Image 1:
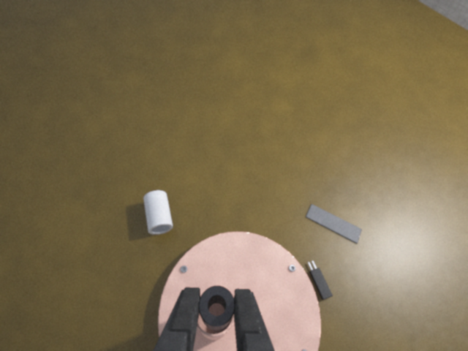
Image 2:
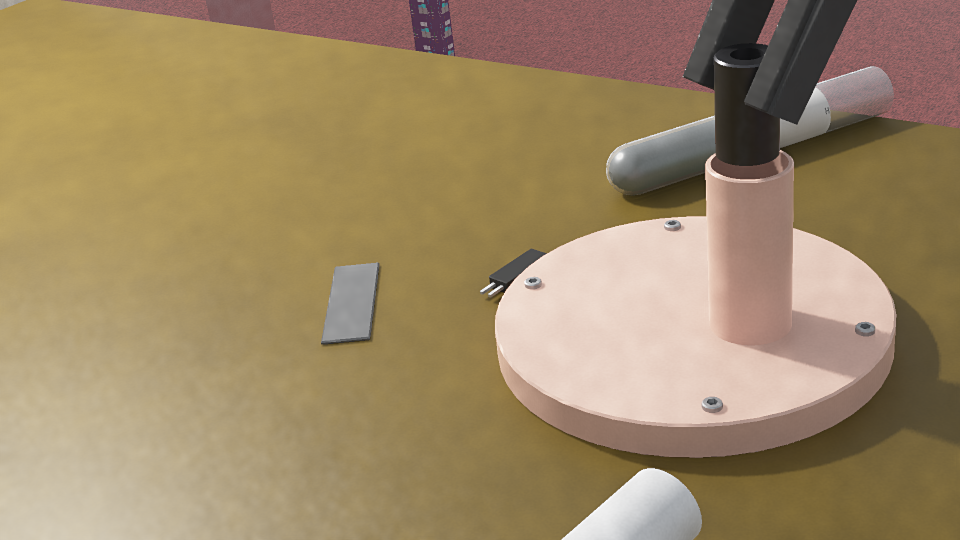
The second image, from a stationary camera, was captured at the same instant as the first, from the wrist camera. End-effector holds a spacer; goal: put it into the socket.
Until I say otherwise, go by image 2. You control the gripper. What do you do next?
It's lined up and straight, so slide it straight in.
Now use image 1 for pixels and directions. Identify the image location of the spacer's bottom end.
(216, 312)
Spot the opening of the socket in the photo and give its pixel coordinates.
(214, 312)
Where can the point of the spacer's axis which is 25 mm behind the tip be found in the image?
(216, 305)
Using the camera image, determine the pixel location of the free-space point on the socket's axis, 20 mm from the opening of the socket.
(214, 307)
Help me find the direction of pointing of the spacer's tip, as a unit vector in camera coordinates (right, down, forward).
[-0.04, 0.56, 0.83]
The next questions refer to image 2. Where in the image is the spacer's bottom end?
(747, 152)
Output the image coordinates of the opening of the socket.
(749, 162)
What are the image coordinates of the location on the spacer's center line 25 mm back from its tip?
(746, 63)
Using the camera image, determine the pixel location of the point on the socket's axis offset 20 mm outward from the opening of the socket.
(748, 92)
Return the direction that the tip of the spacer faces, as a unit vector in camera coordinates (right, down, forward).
[0.11, 0.87, 0.49]
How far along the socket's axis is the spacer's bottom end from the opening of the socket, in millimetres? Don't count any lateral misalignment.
2.5 mm
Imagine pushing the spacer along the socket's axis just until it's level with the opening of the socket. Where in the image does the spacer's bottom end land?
(747, 161)
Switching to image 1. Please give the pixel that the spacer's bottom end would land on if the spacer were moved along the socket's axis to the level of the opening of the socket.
(216, 312)
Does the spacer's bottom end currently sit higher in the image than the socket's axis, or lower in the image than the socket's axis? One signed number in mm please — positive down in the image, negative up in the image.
0.3
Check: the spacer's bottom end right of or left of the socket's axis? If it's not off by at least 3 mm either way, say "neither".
neither
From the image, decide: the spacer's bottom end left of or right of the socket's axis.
right
